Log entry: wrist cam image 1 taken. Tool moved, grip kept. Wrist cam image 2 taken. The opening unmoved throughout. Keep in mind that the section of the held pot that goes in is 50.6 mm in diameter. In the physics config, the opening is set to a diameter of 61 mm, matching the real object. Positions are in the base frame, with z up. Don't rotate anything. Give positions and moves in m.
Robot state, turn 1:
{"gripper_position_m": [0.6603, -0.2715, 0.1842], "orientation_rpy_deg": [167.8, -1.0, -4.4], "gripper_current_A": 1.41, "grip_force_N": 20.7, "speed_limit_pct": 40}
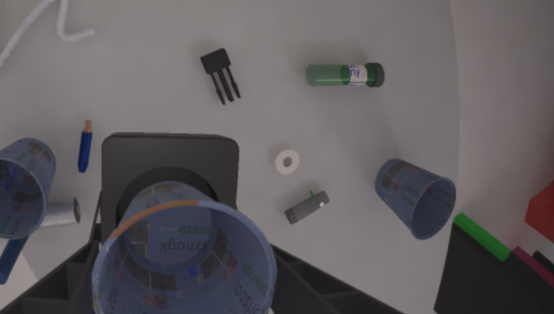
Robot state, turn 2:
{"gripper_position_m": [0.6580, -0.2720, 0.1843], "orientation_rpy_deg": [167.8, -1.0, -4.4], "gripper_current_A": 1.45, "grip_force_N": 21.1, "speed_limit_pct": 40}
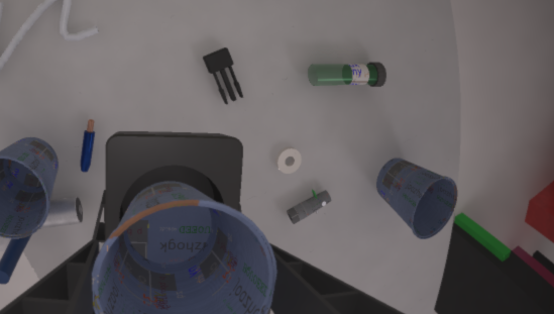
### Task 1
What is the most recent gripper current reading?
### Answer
1.45 A
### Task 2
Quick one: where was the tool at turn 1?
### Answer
[0.6603, -0.2715, 0.1842]
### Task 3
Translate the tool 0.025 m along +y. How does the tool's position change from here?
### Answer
[0.0000, 0.0250, 0.0000]
